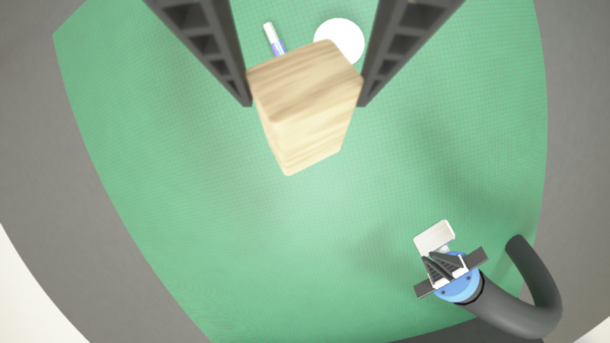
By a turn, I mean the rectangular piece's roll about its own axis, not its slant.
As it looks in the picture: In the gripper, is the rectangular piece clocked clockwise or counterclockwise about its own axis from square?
Counterclockwise

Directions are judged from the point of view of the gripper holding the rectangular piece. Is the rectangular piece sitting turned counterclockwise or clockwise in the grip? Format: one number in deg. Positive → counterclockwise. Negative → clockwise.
27

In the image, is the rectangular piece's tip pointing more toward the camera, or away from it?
Away
